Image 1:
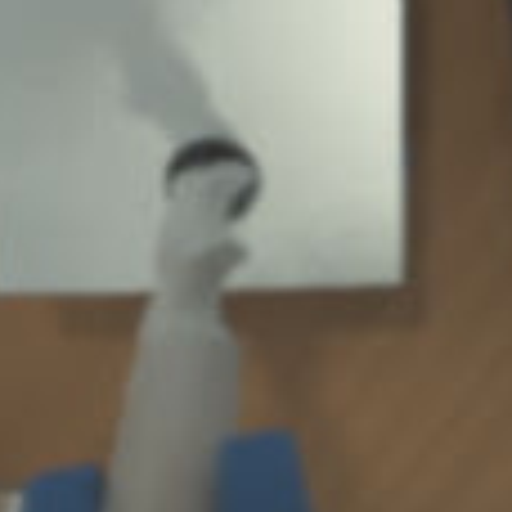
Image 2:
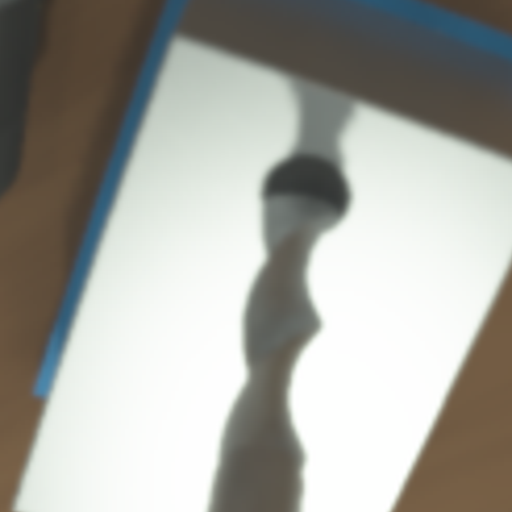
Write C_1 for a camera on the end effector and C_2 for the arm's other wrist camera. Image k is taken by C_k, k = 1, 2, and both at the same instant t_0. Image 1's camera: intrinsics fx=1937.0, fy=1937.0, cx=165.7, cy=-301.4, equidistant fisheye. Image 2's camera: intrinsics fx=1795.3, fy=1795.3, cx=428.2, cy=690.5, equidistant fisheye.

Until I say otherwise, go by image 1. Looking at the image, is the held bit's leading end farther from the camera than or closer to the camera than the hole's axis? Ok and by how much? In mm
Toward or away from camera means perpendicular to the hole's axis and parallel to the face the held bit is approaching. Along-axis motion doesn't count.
Closer, 0.9 mm

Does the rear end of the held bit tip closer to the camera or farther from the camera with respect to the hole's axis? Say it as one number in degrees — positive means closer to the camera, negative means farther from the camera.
3.5

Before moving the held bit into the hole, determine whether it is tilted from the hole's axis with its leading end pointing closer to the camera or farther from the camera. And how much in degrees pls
Farther, 3.5°

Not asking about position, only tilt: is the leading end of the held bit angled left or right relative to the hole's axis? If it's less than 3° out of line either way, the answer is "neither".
neither

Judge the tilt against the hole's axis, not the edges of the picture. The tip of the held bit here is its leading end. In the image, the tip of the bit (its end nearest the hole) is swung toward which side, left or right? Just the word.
right
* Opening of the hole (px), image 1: (212,182)
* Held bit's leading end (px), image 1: (212,181)
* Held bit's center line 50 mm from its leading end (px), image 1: (181,415)
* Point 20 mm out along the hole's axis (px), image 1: (210,273)
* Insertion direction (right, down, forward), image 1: [0.03, -0.15, 0.99]
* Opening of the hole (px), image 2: (305,195)
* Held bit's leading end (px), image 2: (300,210)
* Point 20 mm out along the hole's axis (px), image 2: (286,288)
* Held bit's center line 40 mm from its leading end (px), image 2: (263,452)
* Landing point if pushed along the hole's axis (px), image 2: (302,203)
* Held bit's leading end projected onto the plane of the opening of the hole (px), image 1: (212,174)

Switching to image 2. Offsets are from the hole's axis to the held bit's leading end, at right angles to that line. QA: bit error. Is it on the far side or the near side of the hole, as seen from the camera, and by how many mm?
Far side, 0.9 mm

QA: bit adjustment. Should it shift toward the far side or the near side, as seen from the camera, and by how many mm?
Near side, 0.9 mm

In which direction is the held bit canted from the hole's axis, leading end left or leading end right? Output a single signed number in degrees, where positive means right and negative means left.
-1.3
